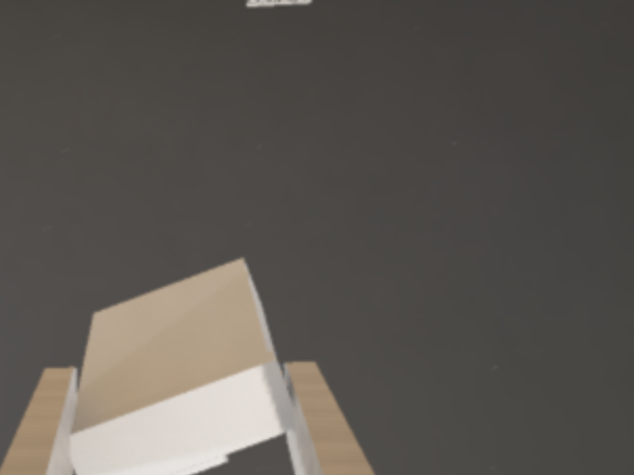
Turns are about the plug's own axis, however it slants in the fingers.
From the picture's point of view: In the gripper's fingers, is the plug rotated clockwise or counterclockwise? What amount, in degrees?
19° counterclockwise
